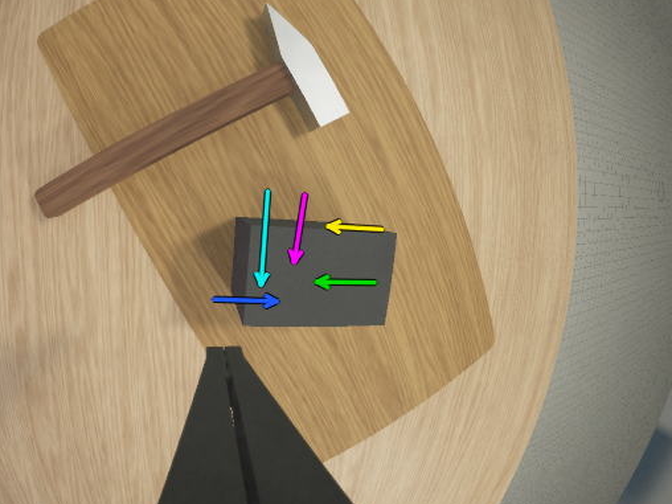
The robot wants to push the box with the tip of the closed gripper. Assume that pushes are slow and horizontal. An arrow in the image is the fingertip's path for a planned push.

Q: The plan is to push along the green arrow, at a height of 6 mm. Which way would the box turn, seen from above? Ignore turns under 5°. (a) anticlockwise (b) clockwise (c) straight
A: b

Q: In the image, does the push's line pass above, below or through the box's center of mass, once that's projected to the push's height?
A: Below it

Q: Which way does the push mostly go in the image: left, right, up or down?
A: left

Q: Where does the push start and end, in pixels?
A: From (374, 282) to (317, 281)
